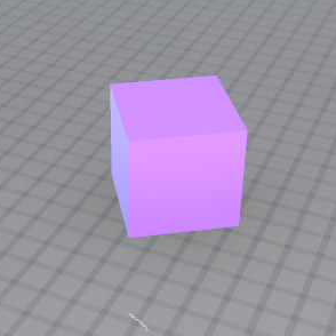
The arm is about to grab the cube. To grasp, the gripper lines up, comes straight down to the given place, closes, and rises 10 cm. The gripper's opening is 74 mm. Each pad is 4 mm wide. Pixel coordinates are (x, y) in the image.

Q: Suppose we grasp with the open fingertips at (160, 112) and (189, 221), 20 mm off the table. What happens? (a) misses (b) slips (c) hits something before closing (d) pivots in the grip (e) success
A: e
